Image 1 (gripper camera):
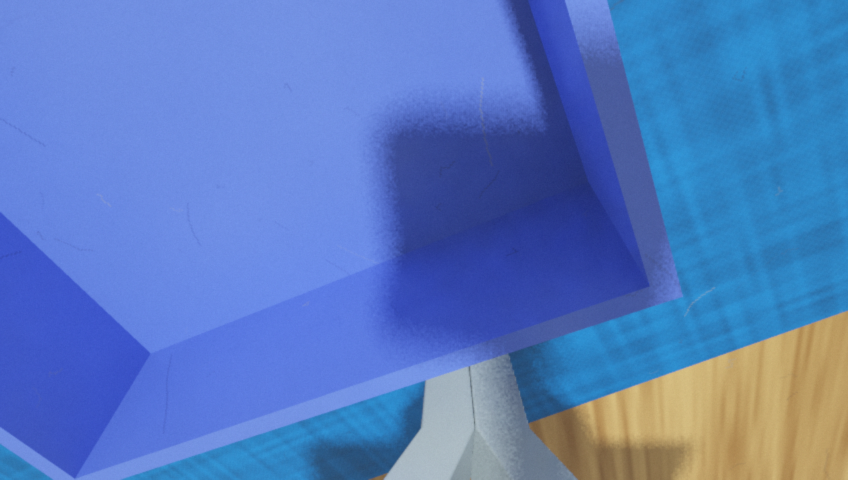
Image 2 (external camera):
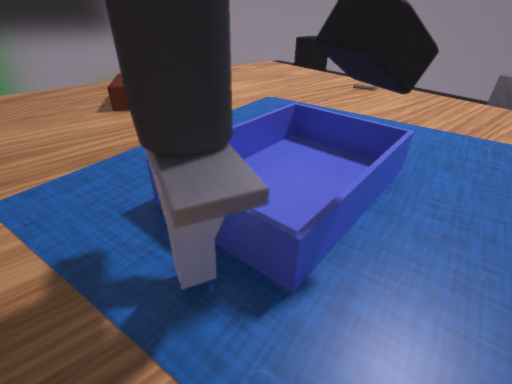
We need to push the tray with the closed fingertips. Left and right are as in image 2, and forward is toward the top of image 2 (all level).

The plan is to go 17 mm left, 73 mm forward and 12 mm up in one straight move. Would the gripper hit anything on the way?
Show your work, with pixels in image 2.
Path of the gripper's tip: (195, 272) to (188, 179)
Height above the table: 6 mm to 18 mm
After 24 mm, a finger hits the tray at (198, 186).
Answer: Yes
